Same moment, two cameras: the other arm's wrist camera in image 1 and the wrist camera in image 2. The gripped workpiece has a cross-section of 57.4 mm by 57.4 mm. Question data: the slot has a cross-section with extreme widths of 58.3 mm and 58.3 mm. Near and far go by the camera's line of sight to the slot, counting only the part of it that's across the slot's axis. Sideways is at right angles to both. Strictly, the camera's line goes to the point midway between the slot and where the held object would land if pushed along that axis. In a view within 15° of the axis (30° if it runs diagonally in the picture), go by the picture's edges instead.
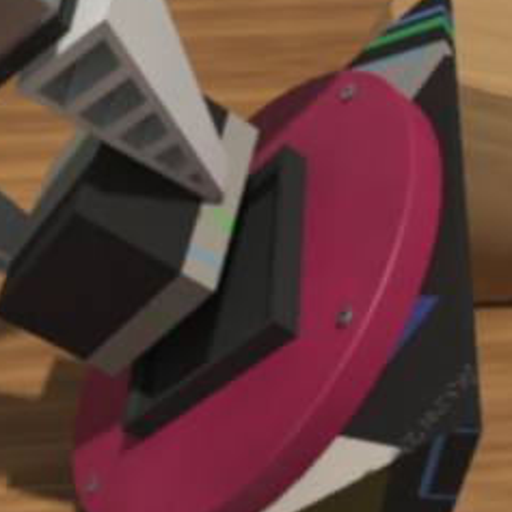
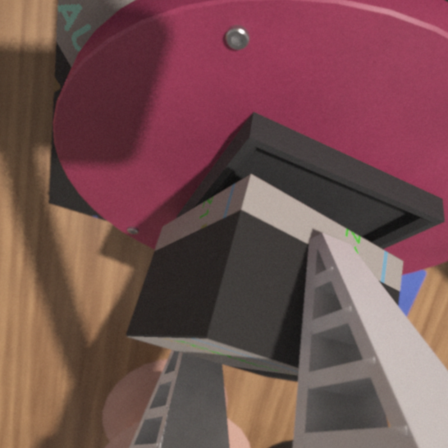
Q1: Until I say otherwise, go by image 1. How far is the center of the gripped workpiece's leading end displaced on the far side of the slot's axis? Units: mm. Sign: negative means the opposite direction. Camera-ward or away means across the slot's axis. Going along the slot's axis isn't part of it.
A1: +5
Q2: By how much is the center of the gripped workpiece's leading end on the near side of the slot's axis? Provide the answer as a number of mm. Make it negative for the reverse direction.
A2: -5
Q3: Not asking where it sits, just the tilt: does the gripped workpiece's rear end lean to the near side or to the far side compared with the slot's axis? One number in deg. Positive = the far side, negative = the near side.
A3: +7
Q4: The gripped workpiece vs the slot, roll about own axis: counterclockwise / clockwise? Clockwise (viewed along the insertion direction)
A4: Clockwise
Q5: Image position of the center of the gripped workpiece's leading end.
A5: (185, 257)
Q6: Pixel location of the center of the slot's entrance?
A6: (202, 288)
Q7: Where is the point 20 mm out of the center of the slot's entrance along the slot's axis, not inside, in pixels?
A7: (145, 252)
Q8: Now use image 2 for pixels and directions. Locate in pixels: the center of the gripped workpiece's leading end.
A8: (273, 241)
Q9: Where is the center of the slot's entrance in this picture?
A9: (292, 228)
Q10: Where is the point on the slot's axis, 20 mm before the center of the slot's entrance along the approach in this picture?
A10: (288, 283)
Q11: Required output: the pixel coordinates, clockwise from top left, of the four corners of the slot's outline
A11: (257, 152), (423, 222), (314, 273), (186, 233)
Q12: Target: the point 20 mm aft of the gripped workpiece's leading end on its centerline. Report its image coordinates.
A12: (260, 299)
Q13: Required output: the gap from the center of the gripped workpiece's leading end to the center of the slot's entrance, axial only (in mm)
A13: 7
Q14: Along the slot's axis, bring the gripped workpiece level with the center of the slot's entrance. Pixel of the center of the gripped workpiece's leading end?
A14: (275, 222)
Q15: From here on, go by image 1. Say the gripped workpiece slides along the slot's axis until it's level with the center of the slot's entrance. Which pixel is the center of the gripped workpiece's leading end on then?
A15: (204, 270)
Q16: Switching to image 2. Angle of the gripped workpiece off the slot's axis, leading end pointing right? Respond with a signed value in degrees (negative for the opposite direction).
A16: +6
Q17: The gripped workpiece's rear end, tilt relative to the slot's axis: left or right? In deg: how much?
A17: 6° left
